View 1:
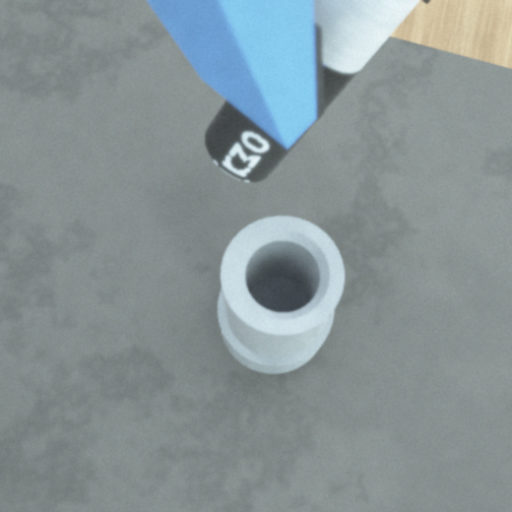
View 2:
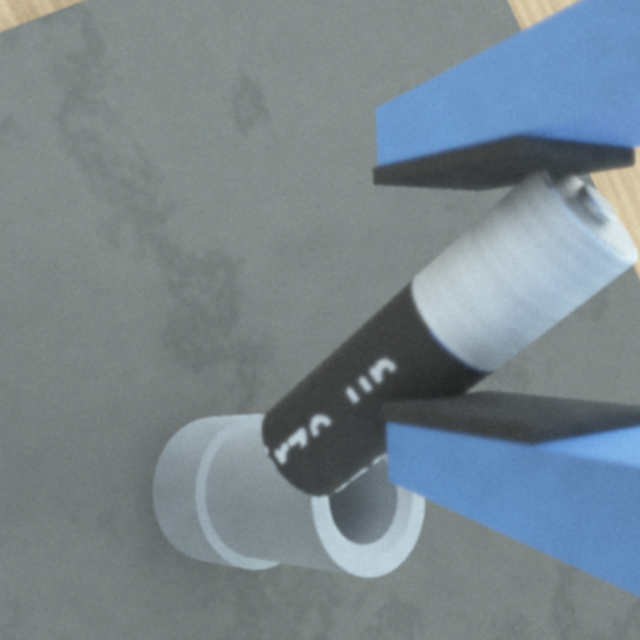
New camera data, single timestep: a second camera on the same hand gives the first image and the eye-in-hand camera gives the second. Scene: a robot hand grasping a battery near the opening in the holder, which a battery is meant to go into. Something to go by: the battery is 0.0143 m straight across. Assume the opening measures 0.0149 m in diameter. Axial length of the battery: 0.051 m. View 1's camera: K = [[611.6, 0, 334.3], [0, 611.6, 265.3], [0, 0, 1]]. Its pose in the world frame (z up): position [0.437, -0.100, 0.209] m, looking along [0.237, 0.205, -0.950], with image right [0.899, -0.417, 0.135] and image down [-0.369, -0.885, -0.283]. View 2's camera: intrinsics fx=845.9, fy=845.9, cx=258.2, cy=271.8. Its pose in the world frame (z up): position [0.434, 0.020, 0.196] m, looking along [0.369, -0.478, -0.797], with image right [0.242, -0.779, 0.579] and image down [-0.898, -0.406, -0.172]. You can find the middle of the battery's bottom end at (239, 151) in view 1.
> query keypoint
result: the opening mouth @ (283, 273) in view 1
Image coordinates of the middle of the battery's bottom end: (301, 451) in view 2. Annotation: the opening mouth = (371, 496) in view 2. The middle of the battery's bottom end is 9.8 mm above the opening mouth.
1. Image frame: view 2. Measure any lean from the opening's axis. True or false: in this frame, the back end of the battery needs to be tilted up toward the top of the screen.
False
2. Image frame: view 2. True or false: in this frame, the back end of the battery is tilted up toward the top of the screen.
True
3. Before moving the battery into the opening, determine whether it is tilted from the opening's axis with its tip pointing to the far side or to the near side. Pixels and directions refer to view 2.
near side
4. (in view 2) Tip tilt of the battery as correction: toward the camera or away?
As correction, the tip should be tilted 6° away from the camera.
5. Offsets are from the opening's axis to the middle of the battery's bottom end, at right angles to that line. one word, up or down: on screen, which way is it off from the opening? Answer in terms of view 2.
up
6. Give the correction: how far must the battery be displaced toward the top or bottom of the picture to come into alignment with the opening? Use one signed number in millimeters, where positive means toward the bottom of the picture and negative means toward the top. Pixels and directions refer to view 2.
+6.2 mm
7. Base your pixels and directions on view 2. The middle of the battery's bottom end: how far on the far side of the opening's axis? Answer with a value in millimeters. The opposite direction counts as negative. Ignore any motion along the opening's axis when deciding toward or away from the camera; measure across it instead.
-21.9
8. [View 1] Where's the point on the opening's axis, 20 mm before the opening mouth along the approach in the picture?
(290, 240)
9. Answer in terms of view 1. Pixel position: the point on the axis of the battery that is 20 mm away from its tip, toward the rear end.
(293, 79)
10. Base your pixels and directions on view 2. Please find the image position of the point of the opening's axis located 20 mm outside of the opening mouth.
(469, 502)
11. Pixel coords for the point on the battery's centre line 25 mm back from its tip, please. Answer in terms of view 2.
(428, 345)
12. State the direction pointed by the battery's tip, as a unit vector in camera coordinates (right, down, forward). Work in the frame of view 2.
[-0.59, 0.62, 0.51]
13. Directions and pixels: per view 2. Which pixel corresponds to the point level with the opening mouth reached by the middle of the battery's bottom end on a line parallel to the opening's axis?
(260, 451)
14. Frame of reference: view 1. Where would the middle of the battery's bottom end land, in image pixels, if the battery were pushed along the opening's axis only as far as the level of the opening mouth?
(239, 173)
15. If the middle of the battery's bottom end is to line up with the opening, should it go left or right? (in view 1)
right
